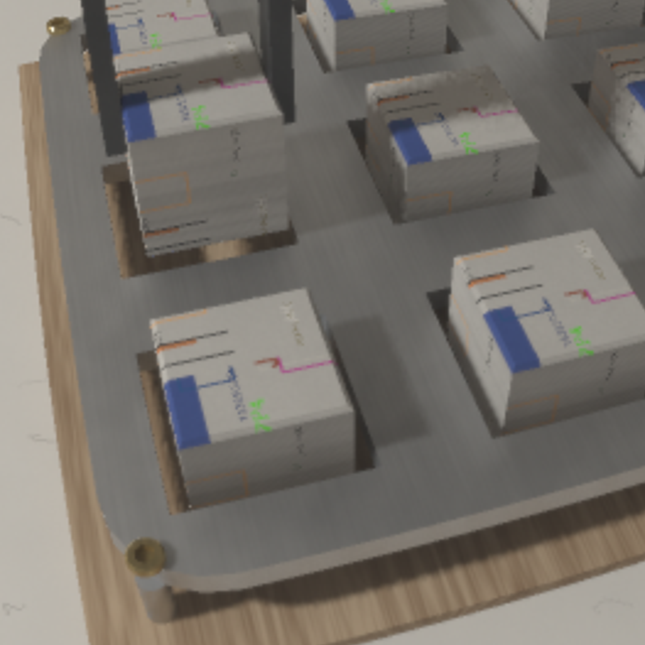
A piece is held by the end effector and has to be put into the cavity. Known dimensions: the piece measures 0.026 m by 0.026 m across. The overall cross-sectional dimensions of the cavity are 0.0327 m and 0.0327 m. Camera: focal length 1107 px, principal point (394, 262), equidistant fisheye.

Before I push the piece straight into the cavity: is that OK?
Yes. It's lined up and straight, so guide it straight in.
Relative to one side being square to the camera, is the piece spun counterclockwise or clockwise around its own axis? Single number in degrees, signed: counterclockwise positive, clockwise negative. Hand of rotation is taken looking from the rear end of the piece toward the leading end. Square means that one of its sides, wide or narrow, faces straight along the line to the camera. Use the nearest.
6.0
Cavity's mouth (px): (195, 203)
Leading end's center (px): (205, 200)
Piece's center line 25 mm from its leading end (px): (193, 91)
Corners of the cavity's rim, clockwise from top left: (100, 166), (260, 136), (299, 243), (121, 279)
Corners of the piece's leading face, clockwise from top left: (133, 172), (255, 149), (283, 230), (151, 256)
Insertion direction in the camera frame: [-0.03, 0.71, 0.70]
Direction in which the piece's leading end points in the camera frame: [-0.03, 0.71, 0.70]
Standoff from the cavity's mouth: 1.3 mm
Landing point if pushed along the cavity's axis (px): (206, 205)
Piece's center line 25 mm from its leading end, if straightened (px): (193, 92)
